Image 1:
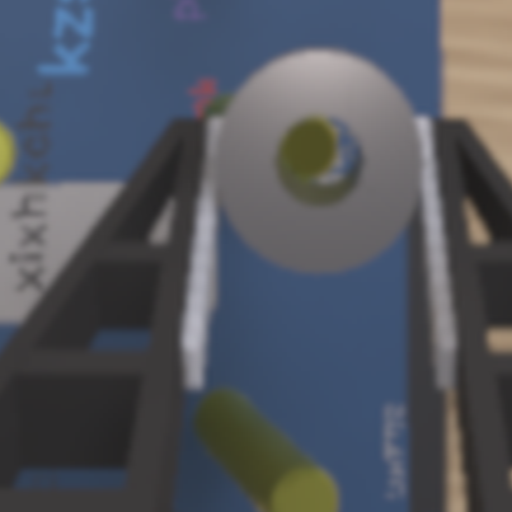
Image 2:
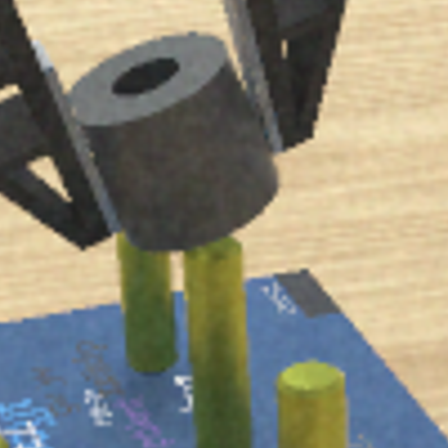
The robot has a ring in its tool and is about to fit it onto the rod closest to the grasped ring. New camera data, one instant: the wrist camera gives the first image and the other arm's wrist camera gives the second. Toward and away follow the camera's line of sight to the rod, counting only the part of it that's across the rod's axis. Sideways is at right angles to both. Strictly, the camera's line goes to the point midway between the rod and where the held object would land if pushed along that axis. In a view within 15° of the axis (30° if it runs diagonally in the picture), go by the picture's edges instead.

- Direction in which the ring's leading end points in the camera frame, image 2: [0.27, 0.78, 0.57]
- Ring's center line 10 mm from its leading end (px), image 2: [174, 140]
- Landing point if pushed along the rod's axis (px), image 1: [305, 138]
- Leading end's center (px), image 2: [203, 205]
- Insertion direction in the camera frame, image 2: [-0.03, 0.88, 0.47]
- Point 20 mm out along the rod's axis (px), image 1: [369, 165]
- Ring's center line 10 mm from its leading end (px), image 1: [319, 151]
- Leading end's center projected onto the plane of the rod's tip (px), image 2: [205, 240]
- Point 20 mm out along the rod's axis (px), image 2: [202, 99]
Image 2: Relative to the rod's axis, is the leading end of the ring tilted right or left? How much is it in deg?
18 deg right
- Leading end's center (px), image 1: [319, 142]
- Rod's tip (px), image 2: [211, 243]
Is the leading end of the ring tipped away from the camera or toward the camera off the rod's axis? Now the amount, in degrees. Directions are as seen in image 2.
5 deg away
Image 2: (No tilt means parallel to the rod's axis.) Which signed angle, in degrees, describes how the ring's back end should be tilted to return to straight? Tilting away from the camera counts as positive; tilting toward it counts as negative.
+5°
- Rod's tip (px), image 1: [309, 147]
